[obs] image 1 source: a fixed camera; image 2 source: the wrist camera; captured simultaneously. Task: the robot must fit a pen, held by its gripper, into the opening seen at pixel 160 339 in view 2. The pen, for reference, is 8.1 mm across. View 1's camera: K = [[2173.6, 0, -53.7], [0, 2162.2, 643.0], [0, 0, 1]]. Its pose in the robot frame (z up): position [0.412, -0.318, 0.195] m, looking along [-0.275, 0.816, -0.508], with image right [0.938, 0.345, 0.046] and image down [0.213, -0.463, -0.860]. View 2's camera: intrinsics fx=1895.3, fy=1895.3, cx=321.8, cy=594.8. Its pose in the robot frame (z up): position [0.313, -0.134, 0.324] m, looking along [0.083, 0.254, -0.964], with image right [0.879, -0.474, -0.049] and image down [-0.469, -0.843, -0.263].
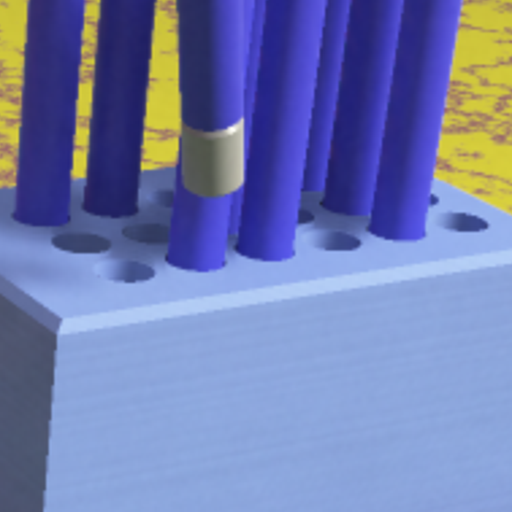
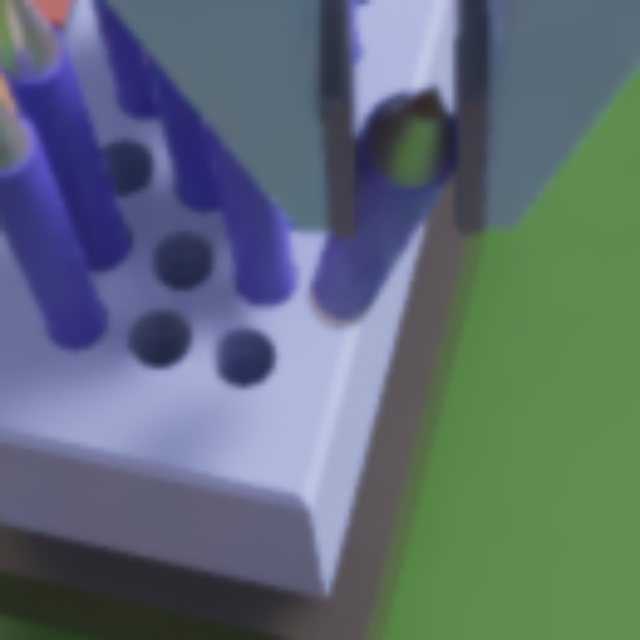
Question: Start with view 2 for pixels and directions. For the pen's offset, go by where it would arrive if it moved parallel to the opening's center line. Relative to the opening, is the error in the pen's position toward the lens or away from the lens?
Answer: Toward the lens

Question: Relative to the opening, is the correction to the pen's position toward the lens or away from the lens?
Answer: Away from the lens

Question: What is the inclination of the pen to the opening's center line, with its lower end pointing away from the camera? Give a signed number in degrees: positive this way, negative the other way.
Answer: 17

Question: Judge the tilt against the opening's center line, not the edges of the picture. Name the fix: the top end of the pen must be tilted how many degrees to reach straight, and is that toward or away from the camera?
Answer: 17 degrees away from the camera

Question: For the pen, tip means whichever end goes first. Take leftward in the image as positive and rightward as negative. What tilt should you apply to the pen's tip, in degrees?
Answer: -2°

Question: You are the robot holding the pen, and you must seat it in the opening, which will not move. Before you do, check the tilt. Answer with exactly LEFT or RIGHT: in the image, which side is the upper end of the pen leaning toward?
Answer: RIGHT

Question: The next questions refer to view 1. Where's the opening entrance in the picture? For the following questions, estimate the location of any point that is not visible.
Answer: (81, 243)

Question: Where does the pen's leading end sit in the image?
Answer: (213, 185)

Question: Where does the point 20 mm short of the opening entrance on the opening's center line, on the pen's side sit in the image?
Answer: (92, 107)

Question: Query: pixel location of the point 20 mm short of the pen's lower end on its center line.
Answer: (210, 52)

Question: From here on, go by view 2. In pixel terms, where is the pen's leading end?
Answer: (339, 298)

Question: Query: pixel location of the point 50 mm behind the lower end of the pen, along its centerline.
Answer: (369, 232)

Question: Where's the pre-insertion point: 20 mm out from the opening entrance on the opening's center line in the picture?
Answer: (139, 276)

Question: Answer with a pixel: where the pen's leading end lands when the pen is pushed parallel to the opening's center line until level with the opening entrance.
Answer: (344, 347)

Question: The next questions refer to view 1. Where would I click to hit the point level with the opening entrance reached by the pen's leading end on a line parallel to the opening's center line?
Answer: (200, 298)
